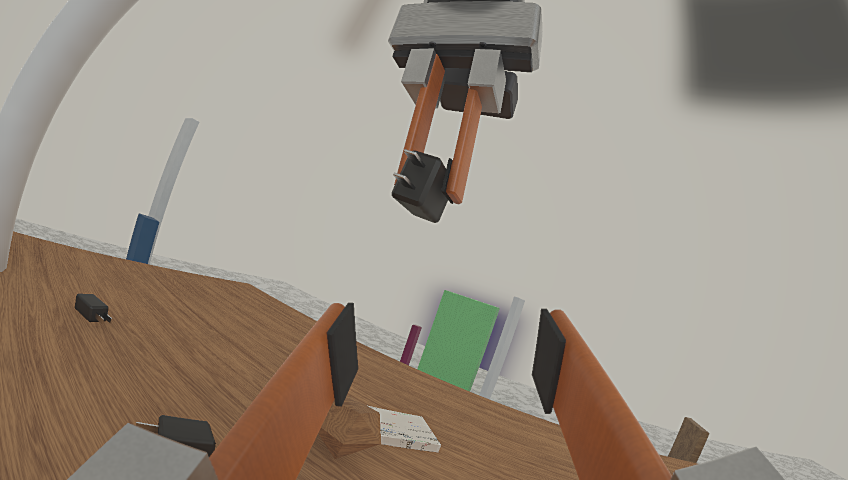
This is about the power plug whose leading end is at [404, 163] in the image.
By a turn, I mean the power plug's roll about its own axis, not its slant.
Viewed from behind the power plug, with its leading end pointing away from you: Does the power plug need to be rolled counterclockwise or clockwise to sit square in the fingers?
Clockwise
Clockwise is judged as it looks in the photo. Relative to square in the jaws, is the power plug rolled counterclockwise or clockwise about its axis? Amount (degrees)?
Clockwise, 11°
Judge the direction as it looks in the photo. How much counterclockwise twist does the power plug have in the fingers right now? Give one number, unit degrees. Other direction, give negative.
-11
